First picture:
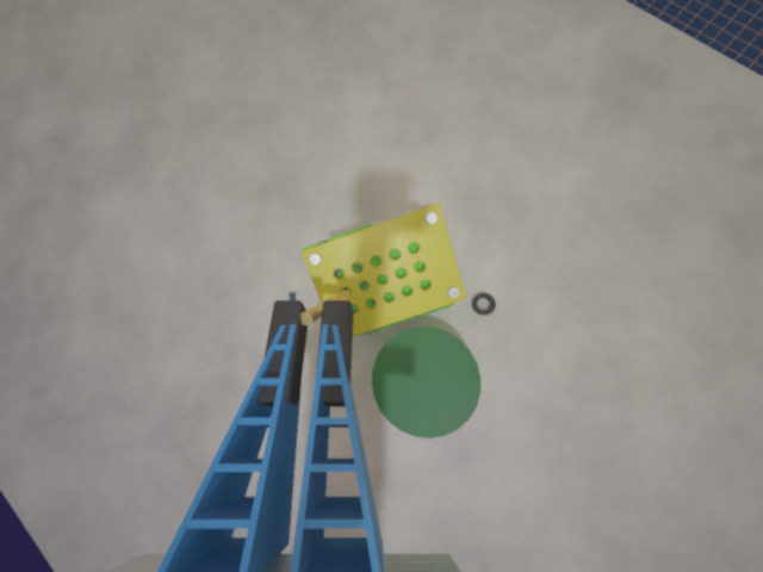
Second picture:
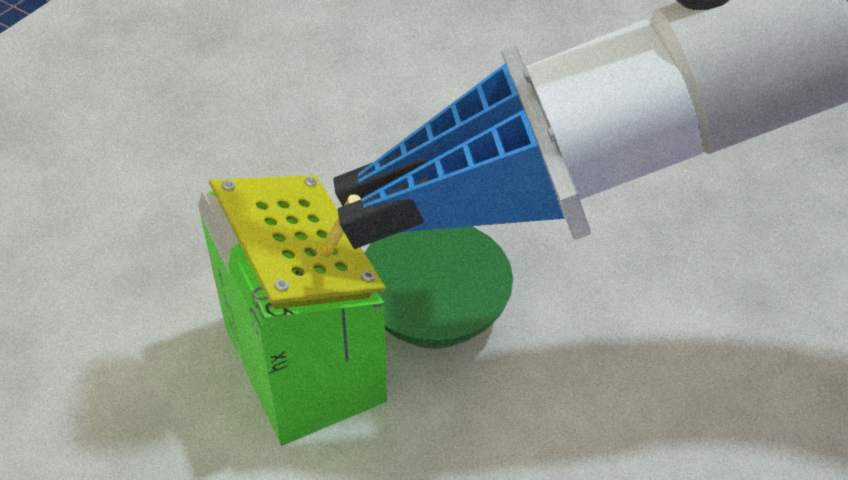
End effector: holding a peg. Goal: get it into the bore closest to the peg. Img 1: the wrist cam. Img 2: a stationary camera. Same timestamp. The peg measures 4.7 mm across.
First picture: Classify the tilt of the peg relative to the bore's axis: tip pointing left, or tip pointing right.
Right
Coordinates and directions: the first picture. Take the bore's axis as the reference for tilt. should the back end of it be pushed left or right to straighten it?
right
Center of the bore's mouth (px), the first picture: x=345, y=292
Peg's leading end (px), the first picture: x=345, y=295
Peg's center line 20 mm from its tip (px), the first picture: x=325, y=307
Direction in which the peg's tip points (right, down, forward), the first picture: [0.28, -0.22, 0.93]
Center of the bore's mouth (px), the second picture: x=320, y=268
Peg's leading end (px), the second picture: x=325, y=252
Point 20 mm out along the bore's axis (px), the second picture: x=335, y=227
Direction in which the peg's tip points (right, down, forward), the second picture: [-0.37, 0.52, 0.77]
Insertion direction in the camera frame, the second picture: [-0.33, 0.74, 0.59]
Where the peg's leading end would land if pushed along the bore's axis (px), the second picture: x=319, y=266
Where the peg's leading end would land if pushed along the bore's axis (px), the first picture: x=347, y=291
